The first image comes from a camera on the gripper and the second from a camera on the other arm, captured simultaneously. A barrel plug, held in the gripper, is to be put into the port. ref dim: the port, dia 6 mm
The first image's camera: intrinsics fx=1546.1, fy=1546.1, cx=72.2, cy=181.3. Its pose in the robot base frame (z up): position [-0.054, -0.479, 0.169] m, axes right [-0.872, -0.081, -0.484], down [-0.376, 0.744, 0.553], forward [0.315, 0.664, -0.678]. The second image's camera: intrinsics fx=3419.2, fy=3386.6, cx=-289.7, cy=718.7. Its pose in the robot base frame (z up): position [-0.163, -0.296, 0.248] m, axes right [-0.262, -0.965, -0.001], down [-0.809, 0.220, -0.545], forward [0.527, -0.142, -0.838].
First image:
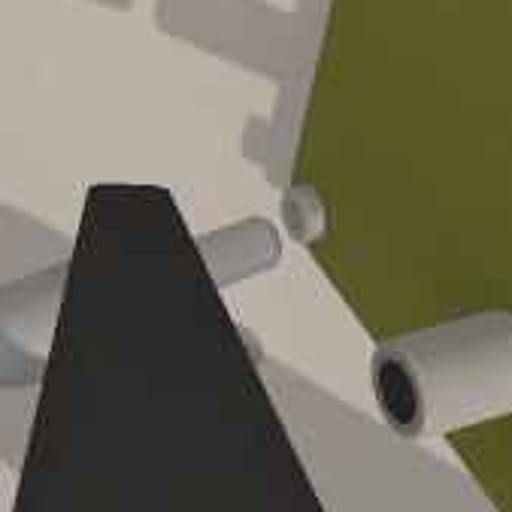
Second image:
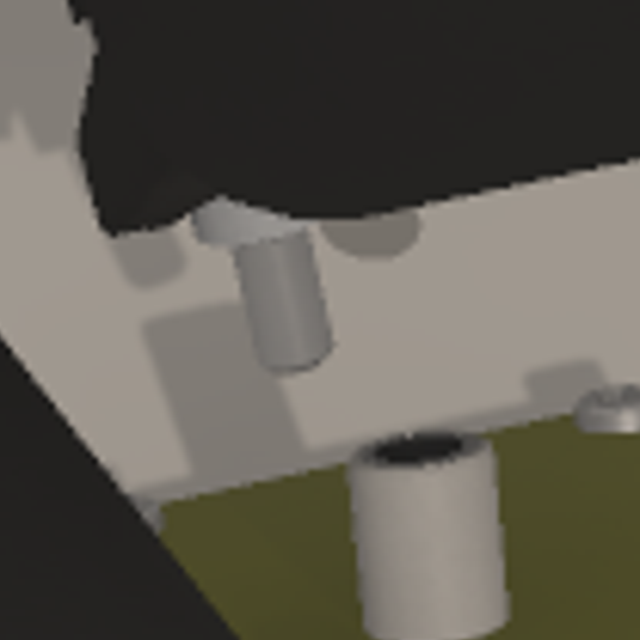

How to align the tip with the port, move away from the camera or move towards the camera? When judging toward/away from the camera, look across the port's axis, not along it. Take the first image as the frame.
Towards

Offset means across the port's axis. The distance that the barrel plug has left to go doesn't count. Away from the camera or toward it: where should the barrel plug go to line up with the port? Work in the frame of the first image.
Toward it

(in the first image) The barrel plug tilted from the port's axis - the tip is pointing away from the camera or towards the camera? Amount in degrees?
Towards, 5°

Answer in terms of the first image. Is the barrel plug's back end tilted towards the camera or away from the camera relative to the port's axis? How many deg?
Away, 5°

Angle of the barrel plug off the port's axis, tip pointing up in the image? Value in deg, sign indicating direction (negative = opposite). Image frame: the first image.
+6

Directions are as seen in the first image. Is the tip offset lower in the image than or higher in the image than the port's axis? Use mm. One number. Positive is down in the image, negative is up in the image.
-16.8
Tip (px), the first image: (272, 238)
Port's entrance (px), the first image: (397, 391)
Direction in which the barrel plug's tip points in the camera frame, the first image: [0.91, -0.32, 0.27]
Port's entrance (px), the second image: (419, 449)
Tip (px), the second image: (298, 364)
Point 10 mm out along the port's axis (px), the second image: (404, 301)
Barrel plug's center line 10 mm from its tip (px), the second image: (268, 232)
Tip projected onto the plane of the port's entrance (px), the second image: (300, 382)
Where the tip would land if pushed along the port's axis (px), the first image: (284, 235)

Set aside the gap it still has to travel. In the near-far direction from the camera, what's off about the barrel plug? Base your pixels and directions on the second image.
It's too far from the camera.

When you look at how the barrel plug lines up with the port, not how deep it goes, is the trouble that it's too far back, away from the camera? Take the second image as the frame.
Yes
